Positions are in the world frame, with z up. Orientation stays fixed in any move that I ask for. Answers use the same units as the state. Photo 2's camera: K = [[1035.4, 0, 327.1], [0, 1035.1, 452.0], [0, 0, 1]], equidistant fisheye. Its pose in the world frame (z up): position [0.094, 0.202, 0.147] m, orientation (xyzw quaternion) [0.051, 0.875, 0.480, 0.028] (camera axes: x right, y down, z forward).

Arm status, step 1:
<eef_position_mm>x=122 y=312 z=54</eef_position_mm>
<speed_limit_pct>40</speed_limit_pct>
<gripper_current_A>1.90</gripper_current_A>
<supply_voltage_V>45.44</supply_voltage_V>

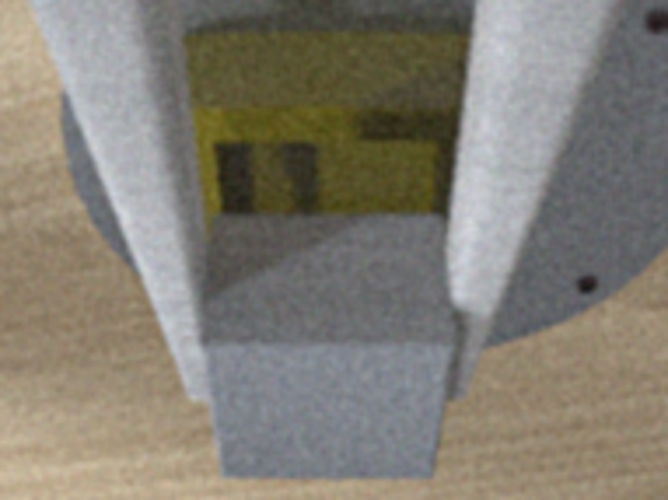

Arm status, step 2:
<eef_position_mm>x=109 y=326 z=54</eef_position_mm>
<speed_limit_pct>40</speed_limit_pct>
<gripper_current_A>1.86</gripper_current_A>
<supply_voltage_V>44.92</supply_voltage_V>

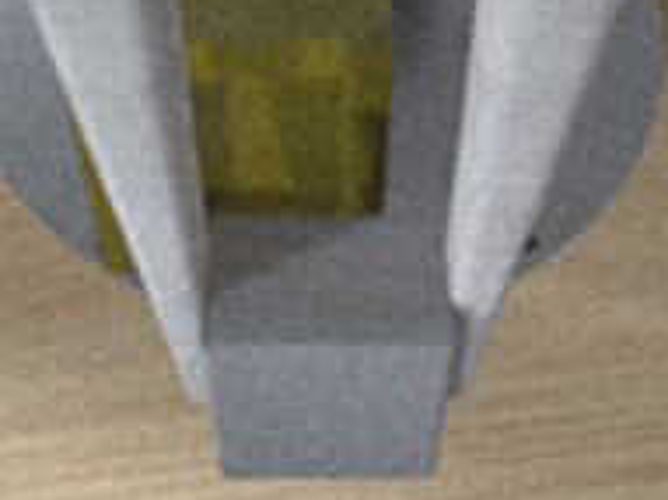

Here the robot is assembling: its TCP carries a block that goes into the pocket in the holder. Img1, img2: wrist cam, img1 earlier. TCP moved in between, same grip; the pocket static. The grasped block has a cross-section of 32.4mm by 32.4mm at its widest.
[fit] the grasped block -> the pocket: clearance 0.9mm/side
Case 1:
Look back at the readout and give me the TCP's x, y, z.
x=109 y=326 z=54
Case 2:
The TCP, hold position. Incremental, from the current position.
x=0 y=0 z=0
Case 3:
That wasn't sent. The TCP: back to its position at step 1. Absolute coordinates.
x=122 y=312 z=54
